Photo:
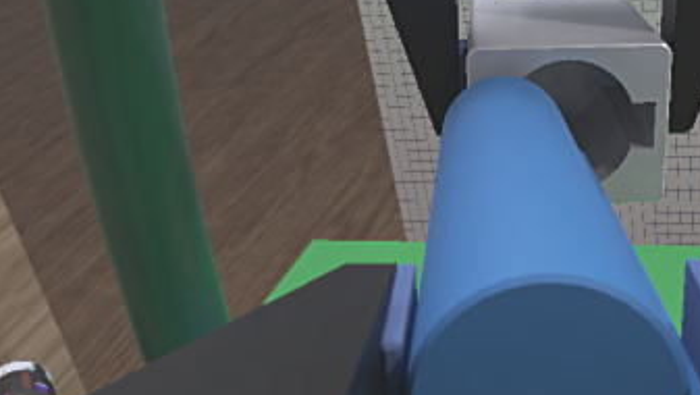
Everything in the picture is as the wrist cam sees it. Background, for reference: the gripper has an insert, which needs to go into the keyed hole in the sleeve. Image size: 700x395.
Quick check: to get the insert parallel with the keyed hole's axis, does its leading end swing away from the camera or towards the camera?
towards
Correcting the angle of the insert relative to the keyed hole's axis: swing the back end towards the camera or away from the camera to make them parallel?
away
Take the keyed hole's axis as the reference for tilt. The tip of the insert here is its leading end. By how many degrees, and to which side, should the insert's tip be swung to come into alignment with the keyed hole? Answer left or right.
2 degrees, right
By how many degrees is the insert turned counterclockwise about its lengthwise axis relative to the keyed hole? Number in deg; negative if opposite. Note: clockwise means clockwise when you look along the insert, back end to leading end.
-23
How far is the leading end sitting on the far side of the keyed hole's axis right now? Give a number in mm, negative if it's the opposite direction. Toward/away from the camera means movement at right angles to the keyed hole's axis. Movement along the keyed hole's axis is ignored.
-2.7
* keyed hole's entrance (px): [567, 127]
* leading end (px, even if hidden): [503, 137]
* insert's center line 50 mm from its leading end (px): [514, 204]
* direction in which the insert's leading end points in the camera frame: [0.01, -0.33, 0.95]
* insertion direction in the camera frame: [0.02, -0.41, 0.91]
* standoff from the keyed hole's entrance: 7.8 mm
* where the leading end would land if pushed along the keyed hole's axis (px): [502, 126]
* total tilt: 5 degrees
